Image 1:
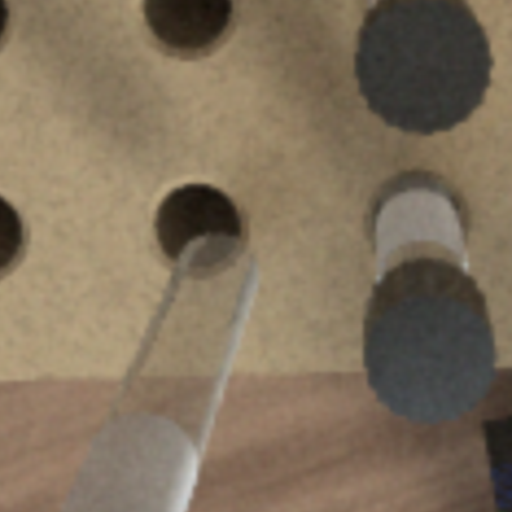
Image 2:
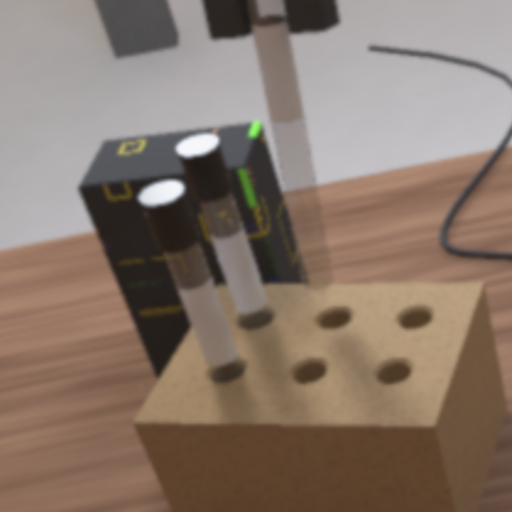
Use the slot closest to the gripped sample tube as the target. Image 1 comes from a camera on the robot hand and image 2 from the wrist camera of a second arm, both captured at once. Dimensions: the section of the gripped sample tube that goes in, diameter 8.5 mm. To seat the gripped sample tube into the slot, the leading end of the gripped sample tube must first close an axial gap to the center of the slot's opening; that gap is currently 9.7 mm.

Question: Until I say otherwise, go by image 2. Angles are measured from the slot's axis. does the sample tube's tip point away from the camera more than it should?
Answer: no
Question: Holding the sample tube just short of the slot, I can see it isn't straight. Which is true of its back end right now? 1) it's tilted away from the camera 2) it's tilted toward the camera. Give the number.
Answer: 1
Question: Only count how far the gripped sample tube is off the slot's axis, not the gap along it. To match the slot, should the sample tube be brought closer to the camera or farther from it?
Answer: Closer
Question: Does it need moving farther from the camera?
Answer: No.
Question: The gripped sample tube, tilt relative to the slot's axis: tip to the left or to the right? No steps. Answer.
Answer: Left
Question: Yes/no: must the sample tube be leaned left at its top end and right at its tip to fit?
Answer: yes
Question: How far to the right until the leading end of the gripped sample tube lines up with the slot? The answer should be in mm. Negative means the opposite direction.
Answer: +1.5
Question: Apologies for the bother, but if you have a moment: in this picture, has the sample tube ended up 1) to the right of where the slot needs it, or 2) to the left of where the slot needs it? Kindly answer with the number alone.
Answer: 2
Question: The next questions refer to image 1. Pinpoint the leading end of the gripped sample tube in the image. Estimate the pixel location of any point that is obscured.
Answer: (218, 271)
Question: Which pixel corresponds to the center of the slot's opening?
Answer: (196, 227)
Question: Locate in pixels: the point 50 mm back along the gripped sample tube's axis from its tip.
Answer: (140, 470)
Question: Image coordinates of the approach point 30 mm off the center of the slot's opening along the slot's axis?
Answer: (168, 294)
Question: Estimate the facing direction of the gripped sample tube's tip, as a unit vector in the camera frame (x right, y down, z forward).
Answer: [0.07, -0.32, 0.95]
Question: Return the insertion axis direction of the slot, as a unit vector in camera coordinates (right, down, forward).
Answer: [0.02, -0.23, 0.97]
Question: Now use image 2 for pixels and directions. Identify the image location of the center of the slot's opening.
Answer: (334, 317)
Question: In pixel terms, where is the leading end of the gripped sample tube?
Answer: (318, 283)
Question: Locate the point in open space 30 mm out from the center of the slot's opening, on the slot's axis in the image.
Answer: (307, 225)
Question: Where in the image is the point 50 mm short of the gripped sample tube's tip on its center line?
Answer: (286, 110)
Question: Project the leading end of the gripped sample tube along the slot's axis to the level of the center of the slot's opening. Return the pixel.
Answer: (327, 312)
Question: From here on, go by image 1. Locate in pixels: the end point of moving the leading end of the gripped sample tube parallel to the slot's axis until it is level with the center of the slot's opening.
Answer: (225, 250)
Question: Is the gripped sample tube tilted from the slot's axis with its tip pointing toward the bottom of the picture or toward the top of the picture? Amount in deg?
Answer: Up, 5.2°
